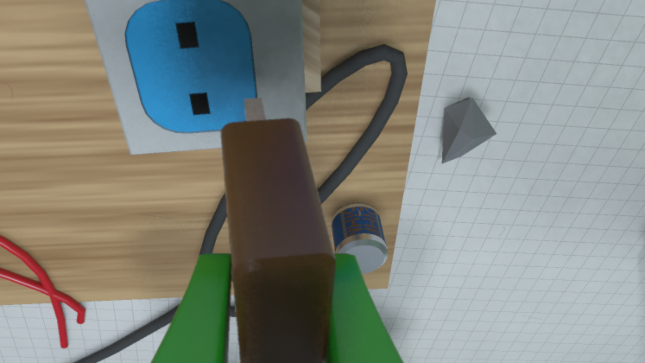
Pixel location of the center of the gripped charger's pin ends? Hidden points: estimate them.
(254, 147)

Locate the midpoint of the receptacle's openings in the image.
(193, 71)

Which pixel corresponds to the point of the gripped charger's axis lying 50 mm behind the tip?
(280, 309)

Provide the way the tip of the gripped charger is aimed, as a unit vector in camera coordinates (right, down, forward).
[-0.12, -0.68, 0.72]

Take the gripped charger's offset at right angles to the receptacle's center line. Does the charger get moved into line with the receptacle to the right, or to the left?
left

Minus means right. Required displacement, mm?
16.7 mm

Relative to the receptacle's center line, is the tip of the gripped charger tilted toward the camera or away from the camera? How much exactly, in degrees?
away, 1.8°

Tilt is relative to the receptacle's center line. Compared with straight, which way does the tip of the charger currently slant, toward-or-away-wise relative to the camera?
Away from the camera

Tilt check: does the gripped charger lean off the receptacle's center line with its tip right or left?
left

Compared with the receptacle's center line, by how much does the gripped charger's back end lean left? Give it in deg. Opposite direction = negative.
-4.7

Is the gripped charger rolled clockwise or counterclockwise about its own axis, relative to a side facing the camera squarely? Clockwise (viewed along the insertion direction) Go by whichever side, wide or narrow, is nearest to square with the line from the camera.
clockwise

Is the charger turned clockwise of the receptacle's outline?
Yes.
